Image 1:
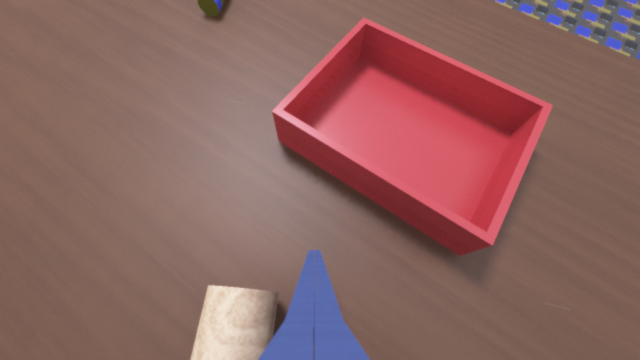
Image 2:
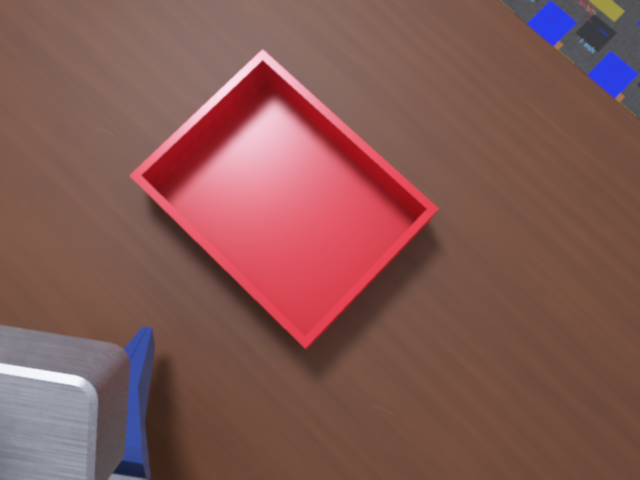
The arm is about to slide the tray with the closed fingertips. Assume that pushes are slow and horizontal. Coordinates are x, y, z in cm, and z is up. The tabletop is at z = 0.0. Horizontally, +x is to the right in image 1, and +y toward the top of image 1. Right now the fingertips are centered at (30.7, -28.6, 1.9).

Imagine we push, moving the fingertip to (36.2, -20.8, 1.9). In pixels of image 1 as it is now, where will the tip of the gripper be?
(412, 118)

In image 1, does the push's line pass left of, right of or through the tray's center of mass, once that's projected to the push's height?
Through it

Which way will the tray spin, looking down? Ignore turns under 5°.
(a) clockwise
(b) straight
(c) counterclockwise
b

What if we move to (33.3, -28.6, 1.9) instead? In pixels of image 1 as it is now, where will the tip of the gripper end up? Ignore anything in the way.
(373, 260)
